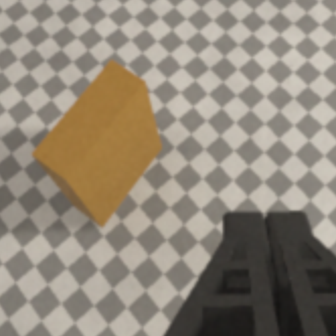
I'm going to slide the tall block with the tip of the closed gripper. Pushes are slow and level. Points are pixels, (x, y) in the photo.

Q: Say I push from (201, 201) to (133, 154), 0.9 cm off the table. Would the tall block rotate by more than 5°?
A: Yes
